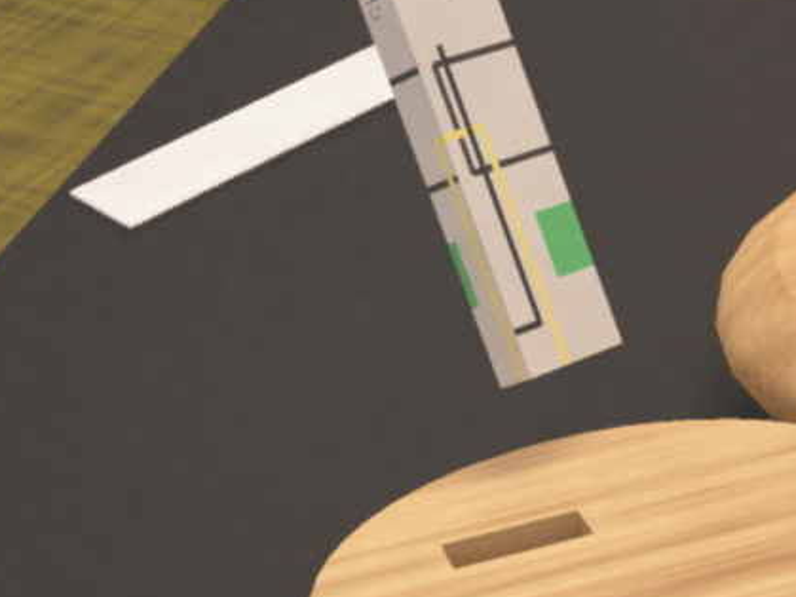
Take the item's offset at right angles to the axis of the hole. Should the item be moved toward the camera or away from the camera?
toward the camera
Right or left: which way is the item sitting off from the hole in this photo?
right
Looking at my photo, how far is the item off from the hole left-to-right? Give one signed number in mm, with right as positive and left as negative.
+11.1 mm
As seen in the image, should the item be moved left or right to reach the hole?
Left
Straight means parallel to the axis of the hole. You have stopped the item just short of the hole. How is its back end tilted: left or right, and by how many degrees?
Left, 10°
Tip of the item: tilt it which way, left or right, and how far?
10° to the left
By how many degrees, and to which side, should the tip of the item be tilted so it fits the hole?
10° to the left
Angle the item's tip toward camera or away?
away
